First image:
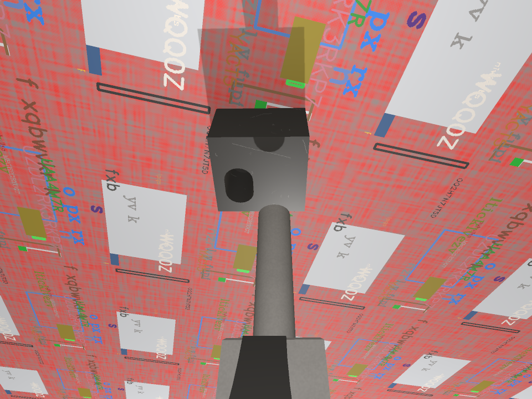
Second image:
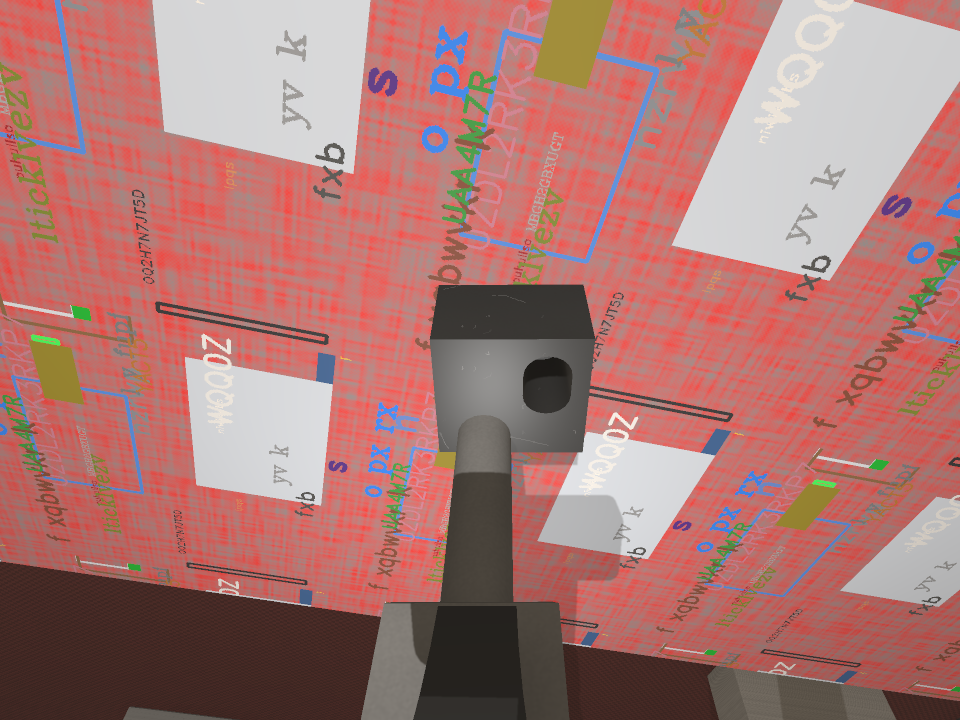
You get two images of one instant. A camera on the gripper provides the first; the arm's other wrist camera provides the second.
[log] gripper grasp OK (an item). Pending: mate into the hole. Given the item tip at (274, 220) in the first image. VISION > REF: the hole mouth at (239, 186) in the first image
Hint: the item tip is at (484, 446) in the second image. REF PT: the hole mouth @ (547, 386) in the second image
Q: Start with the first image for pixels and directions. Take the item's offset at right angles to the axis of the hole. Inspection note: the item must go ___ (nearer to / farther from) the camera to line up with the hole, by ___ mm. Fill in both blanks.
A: Farther from, 1.8 mm
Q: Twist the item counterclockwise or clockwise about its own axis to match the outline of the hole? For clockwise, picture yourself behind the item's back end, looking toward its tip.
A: Clockwise
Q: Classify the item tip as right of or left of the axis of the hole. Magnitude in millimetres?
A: 18.5 mm right
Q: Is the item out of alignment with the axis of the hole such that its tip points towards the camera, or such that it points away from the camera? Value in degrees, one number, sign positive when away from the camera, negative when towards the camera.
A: -5
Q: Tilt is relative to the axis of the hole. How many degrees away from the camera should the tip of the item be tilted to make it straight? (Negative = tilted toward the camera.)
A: 5°
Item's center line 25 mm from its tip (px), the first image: (274, 266)
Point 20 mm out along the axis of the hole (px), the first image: (235, 211)
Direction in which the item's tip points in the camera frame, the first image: [0.02, -0.70, 0.71]
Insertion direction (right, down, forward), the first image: [0.02, -0.63, 0.77]
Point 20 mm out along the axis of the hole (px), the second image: (551, 431)
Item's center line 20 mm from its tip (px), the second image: (482, 498)
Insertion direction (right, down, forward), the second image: [0.03, -0.60, 0.80]
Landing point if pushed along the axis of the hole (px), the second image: (486, 385)
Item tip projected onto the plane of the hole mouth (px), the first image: (274, 186)
